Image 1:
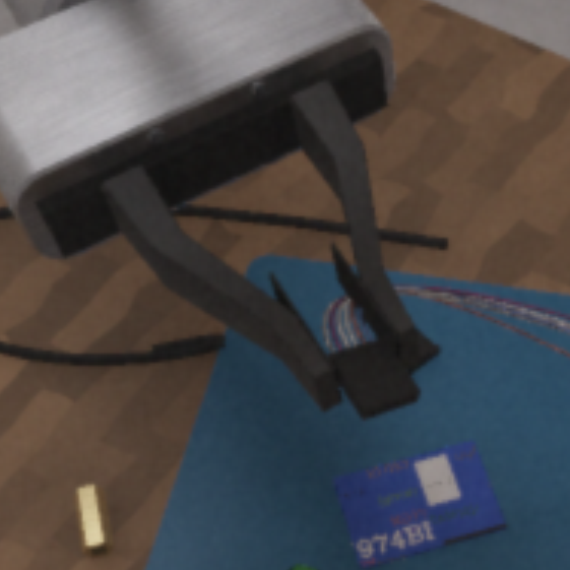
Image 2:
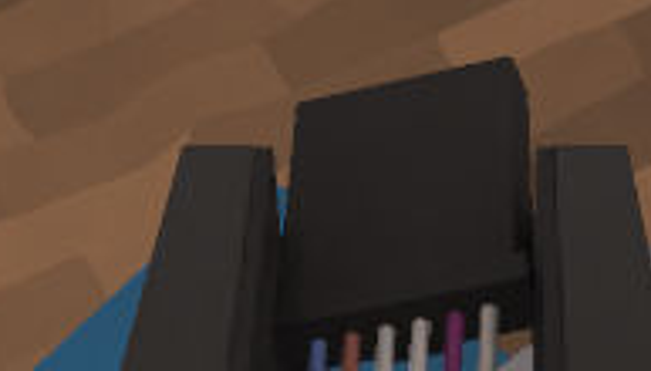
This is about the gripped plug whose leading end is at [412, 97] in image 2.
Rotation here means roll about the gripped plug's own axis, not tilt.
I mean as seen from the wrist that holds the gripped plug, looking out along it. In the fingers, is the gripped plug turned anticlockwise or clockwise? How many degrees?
18° anticlockwise
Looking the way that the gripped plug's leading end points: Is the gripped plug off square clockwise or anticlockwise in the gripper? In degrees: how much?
18° anticlockwise
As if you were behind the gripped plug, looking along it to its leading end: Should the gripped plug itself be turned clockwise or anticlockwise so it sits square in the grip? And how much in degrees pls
18° clockwise
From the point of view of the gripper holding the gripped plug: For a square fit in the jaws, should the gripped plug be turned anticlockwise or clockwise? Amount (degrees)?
18° clockwise
